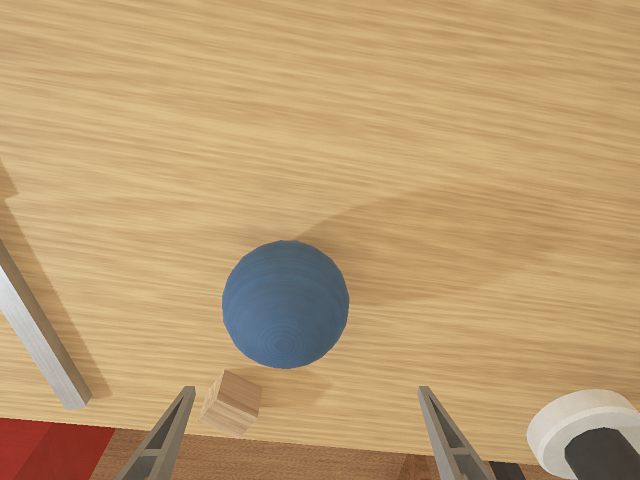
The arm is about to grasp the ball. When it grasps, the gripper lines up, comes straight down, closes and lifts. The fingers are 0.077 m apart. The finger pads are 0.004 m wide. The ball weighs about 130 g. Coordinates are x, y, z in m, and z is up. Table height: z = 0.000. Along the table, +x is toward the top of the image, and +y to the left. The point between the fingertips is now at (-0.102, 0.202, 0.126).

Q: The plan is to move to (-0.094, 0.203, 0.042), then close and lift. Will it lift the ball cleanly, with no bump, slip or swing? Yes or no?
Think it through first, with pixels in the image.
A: Open fingertips: (234, 255) and (377, 256)
Their height above the table: 0.042 m
Way in: clear.
The fingers overlap it by 0.011 m from their tips.
They meet a corner or a slope.
That's too steep for friction to hold.
Answer: No

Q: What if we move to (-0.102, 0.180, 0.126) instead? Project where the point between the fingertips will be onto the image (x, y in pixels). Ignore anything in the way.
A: (371, 388)

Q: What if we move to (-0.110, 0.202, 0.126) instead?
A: (307, 406)
